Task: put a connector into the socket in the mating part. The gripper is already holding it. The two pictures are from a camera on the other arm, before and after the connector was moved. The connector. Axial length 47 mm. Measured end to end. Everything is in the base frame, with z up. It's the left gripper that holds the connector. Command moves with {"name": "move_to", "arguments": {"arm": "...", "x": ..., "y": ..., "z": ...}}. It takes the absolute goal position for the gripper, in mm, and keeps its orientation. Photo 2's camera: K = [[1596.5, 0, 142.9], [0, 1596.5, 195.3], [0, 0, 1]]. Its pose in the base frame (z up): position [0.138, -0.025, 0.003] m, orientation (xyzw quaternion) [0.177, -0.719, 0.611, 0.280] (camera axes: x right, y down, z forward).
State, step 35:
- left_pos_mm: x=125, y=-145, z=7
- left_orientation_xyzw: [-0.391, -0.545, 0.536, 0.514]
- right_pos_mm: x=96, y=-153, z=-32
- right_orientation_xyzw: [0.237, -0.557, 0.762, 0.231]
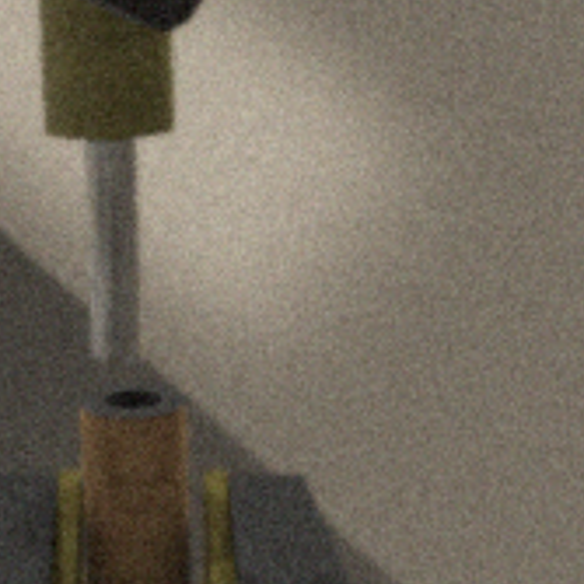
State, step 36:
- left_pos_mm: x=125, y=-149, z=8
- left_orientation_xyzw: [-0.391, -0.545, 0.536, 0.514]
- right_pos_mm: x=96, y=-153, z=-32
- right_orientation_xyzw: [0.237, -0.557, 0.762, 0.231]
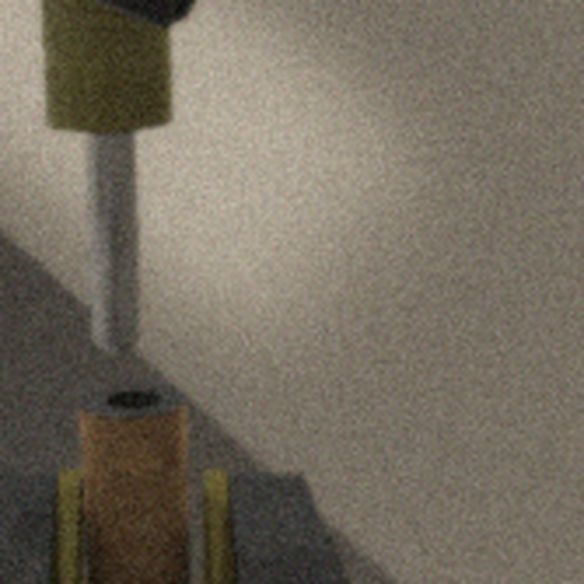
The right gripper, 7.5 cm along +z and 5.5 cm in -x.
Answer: {"name": "move_to", "arguments": {"arm": "right", "x": 41, "y": -153, "z": 43}}

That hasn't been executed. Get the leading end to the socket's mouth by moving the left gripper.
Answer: {"name": "move_to", "arguments": {"arm": "left", "x": 121, "y": -151, "z": 5}}
